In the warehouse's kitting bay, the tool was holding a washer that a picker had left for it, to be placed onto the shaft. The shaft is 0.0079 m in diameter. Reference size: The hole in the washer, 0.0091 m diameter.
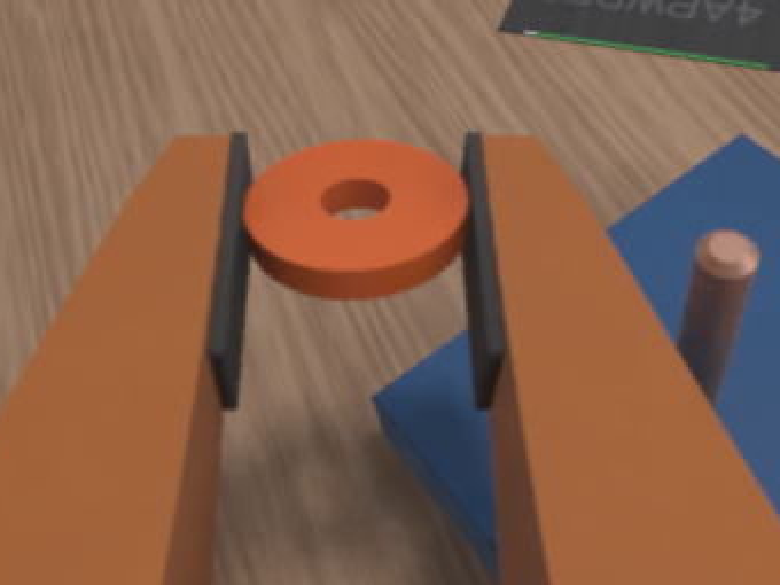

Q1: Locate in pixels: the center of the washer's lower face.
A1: [357, 229]

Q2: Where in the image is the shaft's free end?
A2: [728, 247]

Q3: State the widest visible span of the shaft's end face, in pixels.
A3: 40

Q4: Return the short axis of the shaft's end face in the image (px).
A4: 30

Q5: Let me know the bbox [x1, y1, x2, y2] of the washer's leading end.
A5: [249, 168, 467, 302]

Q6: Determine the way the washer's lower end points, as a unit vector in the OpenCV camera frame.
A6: [0.06, 0.81, 0.58]

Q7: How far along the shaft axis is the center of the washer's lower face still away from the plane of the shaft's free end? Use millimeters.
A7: 11 mm

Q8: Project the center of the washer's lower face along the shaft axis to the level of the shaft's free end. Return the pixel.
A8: [370, 274]

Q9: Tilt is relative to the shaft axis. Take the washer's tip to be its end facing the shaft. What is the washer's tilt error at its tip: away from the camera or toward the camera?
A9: The tip is off by 16° toward the camera.

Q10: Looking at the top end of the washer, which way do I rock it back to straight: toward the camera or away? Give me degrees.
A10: Toward the camera, 16°

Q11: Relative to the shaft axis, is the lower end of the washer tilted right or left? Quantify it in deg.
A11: 4° left
